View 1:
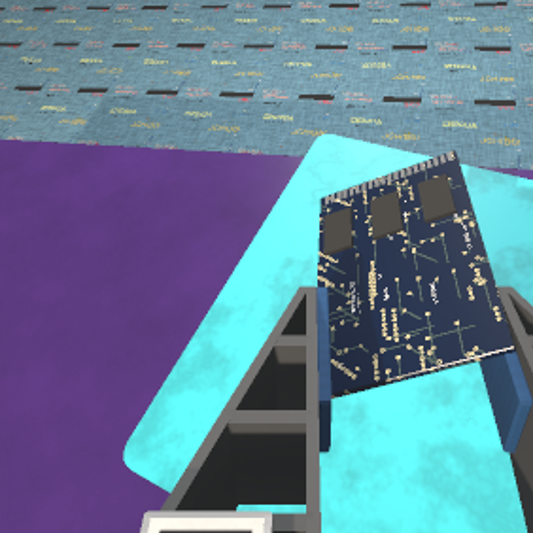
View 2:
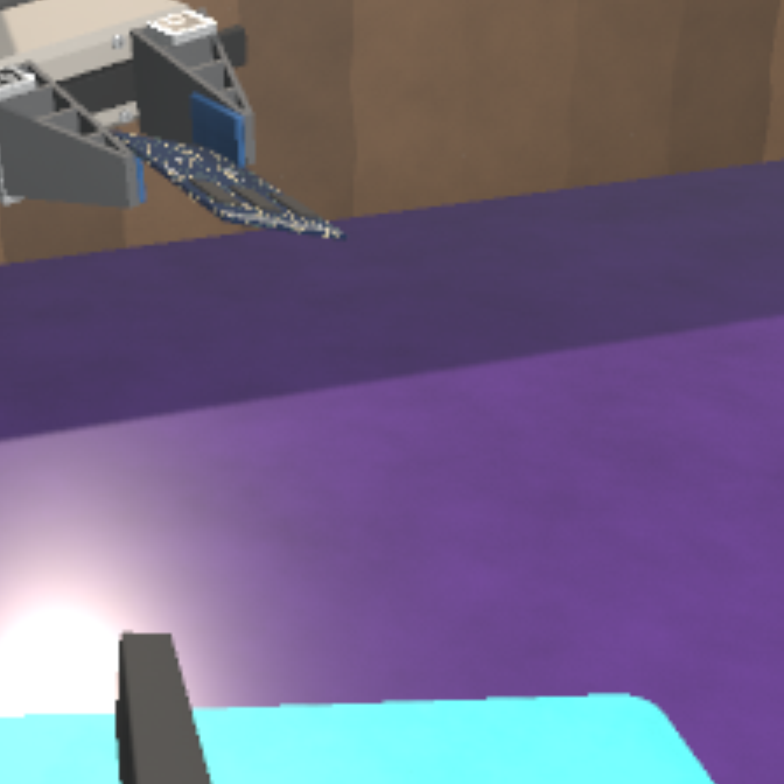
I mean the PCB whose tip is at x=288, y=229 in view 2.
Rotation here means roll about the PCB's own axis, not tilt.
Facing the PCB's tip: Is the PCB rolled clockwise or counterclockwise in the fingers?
Clockwise
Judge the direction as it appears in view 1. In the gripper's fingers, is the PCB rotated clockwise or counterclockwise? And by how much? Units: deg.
Counterclockwise, 26.7°
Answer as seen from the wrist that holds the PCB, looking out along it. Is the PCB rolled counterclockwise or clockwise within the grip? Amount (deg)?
Counterclockwise, 26.7°
